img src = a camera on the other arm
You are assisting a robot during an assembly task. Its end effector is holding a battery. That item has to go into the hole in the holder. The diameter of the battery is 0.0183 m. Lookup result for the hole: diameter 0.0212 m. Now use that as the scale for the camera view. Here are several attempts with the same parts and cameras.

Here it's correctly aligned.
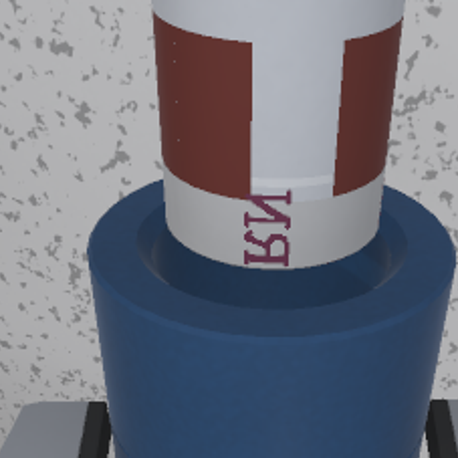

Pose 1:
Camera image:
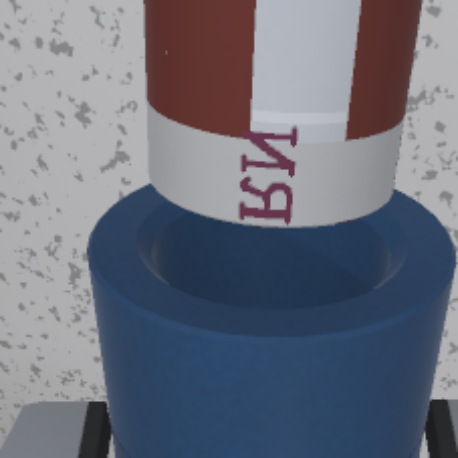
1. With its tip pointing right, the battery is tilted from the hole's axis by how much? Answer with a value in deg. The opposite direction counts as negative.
-2

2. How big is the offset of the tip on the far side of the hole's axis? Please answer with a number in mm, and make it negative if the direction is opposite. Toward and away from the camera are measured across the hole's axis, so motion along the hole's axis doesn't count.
-6.9

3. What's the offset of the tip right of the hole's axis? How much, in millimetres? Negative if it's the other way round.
-0.2

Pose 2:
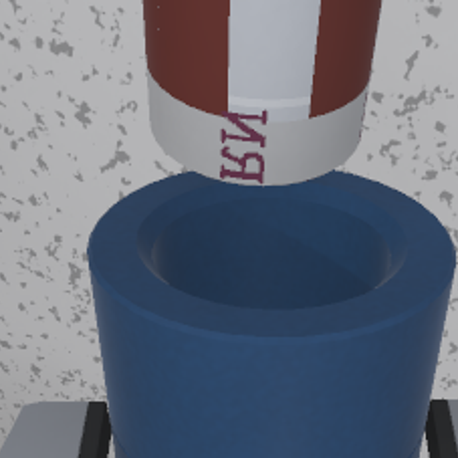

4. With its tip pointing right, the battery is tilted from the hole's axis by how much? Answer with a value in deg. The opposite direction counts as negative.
-2

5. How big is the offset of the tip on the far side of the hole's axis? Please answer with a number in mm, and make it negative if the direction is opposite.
5.9

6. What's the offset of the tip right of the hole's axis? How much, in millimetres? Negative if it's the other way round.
-1.6

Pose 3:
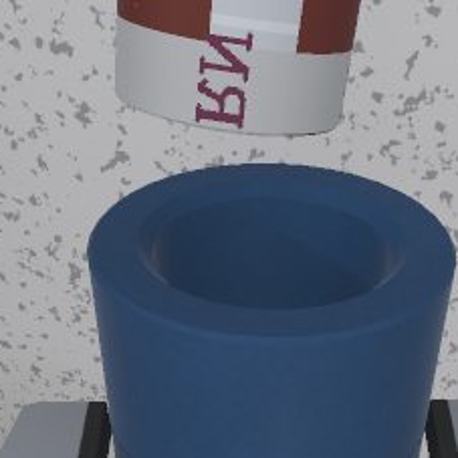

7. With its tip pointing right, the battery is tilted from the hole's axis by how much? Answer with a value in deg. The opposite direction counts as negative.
-7

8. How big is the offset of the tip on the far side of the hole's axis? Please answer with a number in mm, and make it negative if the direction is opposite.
2.1

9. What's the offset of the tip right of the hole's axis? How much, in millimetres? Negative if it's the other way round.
-3.8

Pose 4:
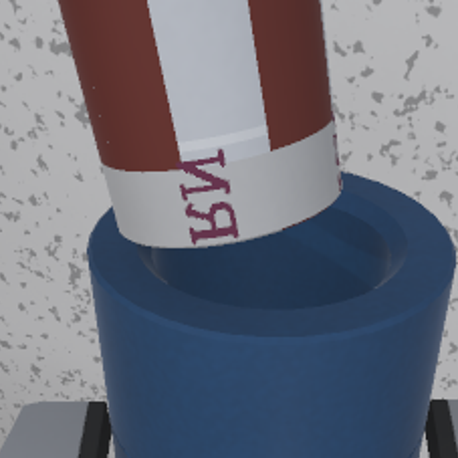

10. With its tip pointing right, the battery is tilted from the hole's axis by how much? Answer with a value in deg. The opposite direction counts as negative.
10

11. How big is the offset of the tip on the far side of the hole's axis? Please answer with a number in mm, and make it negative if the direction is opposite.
-3.7

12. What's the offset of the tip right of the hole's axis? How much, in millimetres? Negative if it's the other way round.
-3.6

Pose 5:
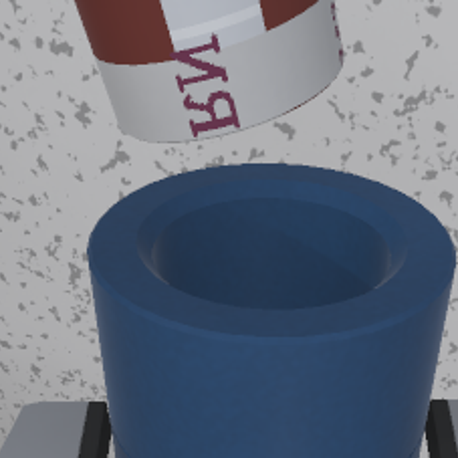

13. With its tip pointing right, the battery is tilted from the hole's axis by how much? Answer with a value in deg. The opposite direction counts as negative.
15

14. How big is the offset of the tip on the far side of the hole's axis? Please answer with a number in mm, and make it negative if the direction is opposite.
0.8

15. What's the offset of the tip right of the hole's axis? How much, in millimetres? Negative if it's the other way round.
-3.6

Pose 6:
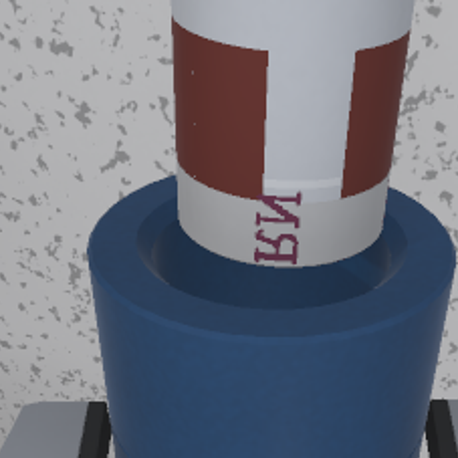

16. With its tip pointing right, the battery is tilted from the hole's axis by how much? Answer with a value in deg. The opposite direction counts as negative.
-1

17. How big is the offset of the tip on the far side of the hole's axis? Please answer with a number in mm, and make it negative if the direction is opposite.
2.8

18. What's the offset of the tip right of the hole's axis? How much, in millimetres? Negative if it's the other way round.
0.7

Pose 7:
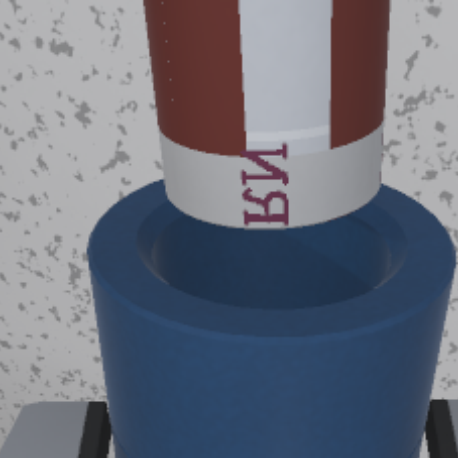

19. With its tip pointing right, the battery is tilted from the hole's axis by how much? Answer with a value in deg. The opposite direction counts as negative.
3

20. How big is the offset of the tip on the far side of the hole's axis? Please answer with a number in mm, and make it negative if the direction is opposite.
1.2

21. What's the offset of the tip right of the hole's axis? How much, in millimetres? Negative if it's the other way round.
0.0
